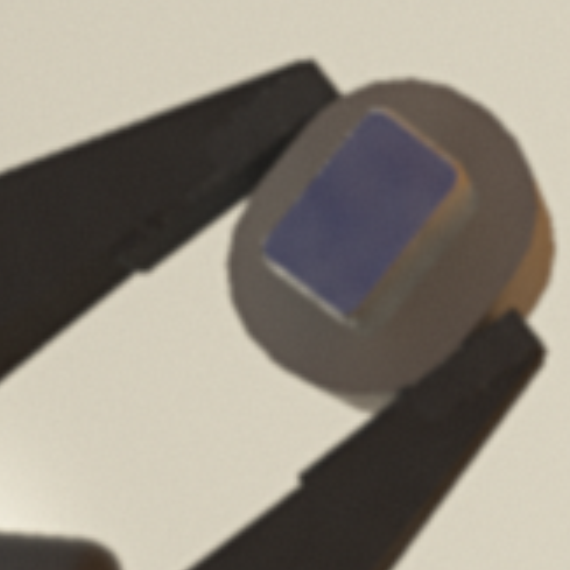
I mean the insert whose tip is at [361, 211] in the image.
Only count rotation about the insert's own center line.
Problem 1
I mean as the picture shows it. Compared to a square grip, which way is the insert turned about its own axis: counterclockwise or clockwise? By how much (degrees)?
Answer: 13 degrees counterclockwise
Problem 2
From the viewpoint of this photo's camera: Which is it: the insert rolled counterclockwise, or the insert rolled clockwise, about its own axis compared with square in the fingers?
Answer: counterclockwise
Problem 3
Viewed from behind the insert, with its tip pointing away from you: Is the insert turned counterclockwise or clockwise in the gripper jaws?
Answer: clockwise
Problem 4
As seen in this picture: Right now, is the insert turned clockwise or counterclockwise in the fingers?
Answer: counterclockwise
